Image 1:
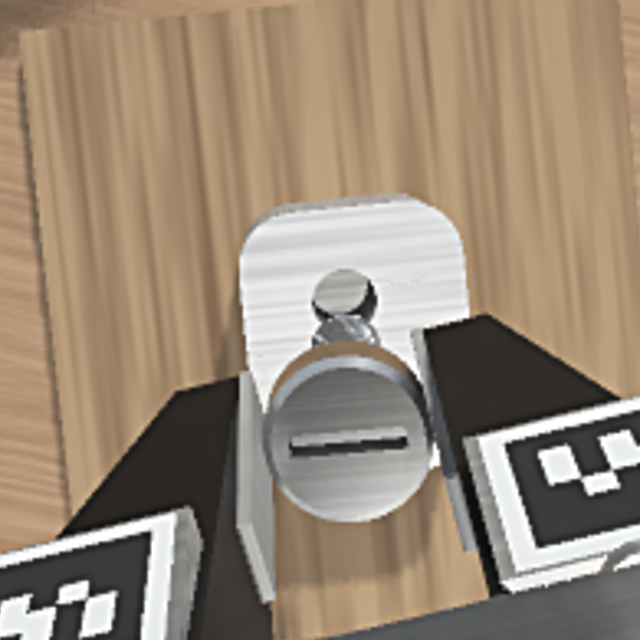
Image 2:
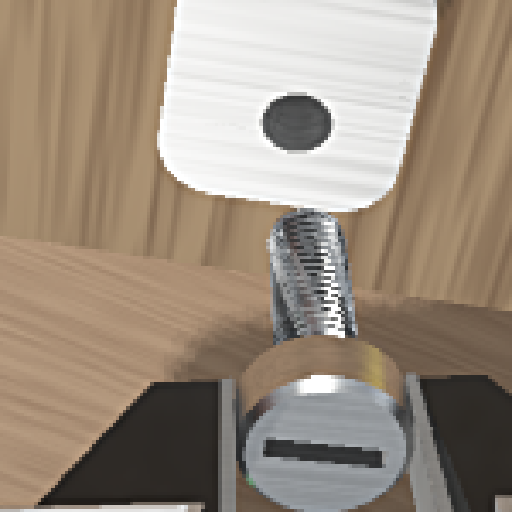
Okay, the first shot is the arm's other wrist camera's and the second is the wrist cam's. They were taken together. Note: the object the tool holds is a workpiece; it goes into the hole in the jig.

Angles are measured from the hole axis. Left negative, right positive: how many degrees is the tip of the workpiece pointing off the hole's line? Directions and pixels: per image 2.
-4°
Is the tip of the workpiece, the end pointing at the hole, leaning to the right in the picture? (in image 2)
No
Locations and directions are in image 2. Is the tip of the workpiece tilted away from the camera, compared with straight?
Yes
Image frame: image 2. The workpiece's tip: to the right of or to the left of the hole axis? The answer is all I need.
Right
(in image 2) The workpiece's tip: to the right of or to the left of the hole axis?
Right
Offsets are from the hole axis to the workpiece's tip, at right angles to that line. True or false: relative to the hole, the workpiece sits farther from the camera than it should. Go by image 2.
False
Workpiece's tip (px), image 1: [345, 348]
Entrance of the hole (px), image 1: [344, 301]
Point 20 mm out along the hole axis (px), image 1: [354, 324]
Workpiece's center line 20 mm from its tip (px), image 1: [347, 401]
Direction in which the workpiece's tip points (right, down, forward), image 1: [0.03, -0.14, 0.99]
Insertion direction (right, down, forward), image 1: [-0.02, -0.05, 1.00]
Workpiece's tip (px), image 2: [306, 238]
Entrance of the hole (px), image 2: [297, 123]
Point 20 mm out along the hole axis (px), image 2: [291, 230]
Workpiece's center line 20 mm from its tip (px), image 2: [317, 361]
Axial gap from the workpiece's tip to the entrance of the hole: 23.4 mm
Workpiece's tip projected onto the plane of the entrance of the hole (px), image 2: [311, 111]
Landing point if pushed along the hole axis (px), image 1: [335, 318]
